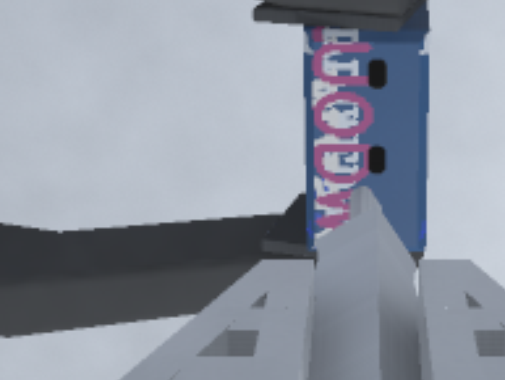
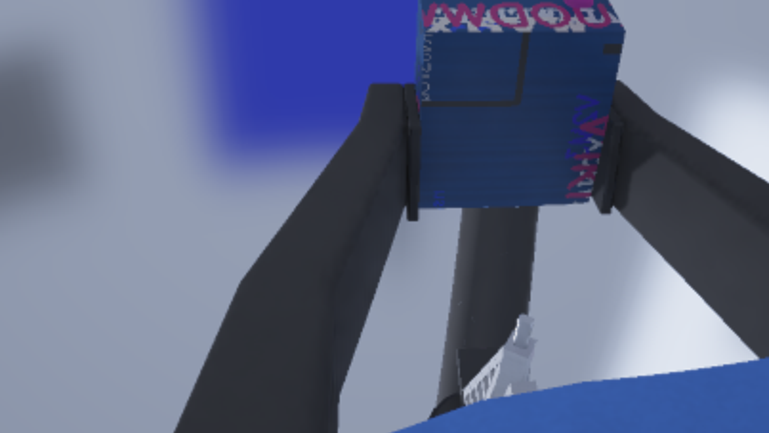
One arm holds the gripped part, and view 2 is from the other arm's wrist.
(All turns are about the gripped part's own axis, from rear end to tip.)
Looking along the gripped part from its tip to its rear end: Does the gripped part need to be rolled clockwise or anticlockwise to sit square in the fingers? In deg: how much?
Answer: anticlockwise, 31 degrees

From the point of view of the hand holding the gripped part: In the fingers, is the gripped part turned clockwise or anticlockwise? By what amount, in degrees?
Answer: anticlockwise, 31 degrees

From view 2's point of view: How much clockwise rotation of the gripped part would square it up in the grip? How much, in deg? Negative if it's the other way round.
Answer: -31

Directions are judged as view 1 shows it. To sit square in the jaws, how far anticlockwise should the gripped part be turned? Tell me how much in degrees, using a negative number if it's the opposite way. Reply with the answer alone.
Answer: -31
